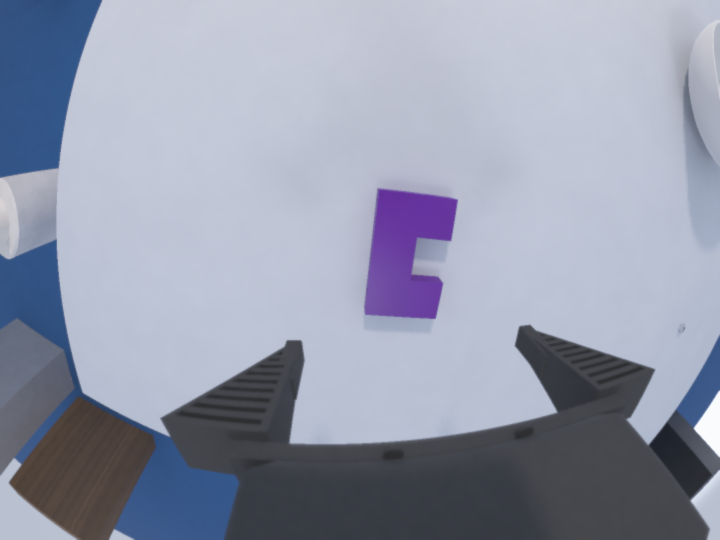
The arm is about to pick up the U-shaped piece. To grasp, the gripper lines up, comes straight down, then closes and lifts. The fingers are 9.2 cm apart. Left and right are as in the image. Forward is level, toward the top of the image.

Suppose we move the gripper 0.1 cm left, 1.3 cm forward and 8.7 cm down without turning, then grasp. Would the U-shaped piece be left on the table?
No.

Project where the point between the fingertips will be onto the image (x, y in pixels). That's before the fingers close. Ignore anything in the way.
(390, 254)
